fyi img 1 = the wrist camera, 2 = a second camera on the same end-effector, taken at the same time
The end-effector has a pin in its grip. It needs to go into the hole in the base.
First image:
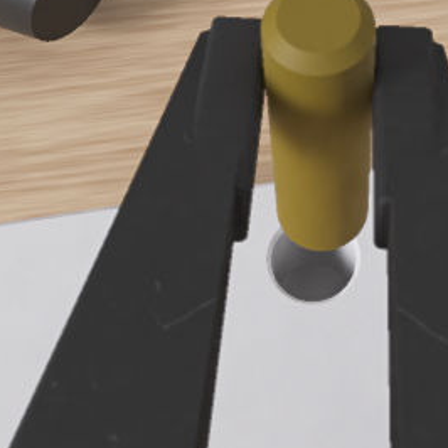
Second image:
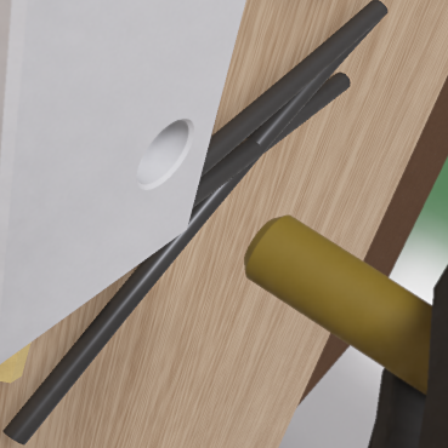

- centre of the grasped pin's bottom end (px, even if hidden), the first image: (322, 212)
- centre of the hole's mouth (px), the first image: (313, 257)
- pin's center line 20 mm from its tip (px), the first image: (320, 136)
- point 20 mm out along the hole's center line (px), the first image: (312, 194)
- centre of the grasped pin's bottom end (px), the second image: (261, 241)
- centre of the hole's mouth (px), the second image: (166, 154)
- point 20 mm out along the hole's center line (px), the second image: (262, 216)
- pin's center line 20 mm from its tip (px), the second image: (363, 307)
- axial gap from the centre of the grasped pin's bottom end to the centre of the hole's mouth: 23 mm
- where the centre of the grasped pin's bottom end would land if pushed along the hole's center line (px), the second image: (148, 168)
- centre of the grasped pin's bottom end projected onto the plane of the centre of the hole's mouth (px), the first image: (322, 284)
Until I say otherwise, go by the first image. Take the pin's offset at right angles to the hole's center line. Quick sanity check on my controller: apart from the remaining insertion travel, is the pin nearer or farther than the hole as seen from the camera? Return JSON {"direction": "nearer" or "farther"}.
{"direction": "nearer"}
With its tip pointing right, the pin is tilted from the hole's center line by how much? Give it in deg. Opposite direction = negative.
1
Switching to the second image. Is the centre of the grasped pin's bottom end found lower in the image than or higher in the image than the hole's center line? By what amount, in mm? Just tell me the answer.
lower, 4 mm
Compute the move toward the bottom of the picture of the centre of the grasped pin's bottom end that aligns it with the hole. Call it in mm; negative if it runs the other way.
-4
